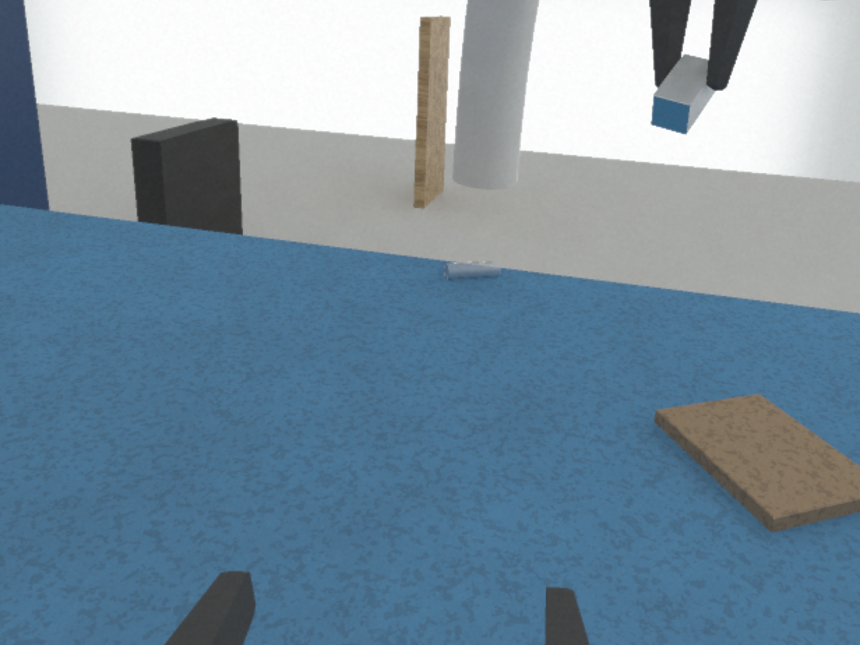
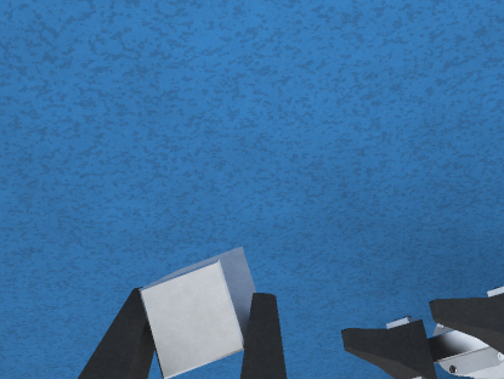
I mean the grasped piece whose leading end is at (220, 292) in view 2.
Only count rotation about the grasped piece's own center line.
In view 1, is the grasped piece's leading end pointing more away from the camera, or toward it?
toward

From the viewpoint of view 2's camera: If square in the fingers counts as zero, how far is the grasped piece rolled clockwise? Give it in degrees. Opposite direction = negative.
-22
